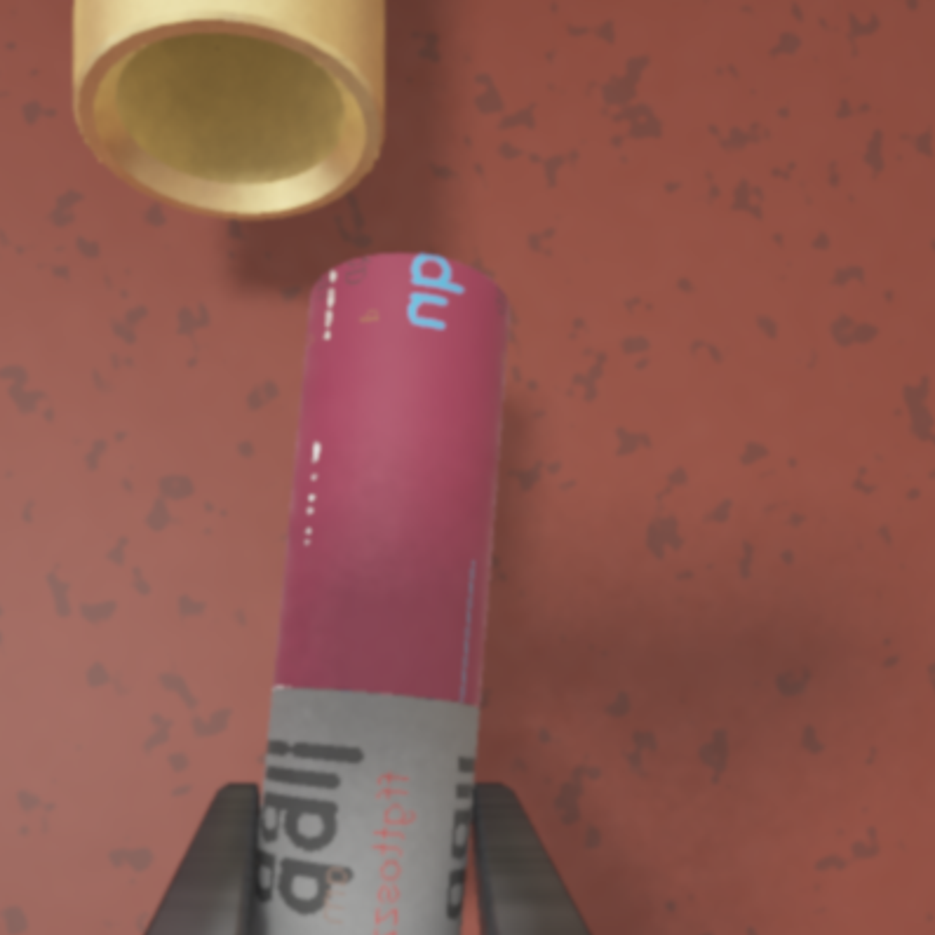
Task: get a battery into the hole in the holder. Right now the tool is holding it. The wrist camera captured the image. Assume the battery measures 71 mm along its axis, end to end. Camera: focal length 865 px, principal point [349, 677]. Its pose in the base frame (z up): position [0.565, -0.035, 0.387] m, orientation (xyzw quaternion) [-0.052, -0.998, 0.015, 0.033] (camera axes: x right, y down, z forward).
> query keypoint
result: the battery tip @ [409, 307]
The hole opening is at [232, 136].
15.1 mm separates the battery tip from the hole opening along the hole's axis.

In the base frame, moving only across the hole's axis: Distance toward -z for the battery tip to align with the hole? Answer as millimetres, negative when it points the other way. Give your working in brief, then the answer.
Move to the right ≈ -18.2 mm, along [-0.99, 0.11, 0.03]
Move further from the camera ≈ -4.4 mm, along [-0.03, 0.00, -1.00]
z: -18.2 × 0.03 + -4.4 × -1.0 = 3.9 mm
=> -3.9

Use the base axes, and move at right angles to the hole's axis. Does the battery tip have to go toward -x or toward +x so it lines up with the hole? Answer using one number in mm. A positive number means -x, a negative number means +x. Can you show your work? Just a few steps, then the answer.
Move to the right ≈ -18.2 mm, along [-0.99, 0.11, 0.03]
Move further from the camera ≈ -4.4 mm, along [-0.03, 0.00, -1.00]
x: -18.2 × -0.99 + -4.4 × -0.03 = 18.2 mm
=> -18.2

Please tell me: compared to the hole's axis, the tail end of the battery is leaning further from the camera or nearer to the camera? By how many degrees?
Nearer, 2°

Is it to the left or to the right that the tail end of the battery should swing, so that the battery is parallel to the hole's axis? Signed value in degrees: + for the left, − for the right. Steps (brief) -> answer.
Leading end at [409, 307]
50 mm back along its center line: [368, 782]
If it were straight, that would be at [410, 782]
The difference has a component of 44.4 px to the left
At about 9.76 px/mm, that's 44.4 / 9.76 = 4.5 mm
Its tail end leans asin(4.5 / 50) = 5° that way, so its leading end points to the right
=> -5

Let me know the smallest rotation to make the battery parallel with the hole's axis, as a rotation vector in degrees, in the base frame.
[-2, 0, 5]

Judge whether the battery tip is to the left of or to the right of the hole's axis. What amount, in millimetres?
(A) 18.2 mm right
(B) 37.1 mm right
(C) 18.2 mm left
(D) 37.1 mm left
A

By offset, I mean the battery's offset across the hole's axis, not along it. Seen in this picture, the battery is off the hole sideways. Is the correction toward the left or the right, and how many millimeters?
Toward the left, 18.2 mm

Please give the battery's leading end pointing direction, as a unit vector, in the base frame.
[-0.20, -0.98, -0.04]

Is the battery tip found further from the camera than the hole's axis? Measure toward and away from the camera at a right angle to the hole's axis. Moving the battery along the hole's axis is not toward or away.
Yes

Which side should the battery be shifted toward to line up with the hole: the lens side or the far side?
the lens side
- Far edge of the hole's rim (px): [242, 202]
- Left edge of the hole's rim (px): [118, 133]
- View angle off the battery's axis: 62°
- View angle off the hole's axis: 56°
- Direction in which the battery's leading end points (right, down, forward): [0.09, -0.99, 0.08]
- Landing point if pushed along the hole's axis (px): [409, 167]
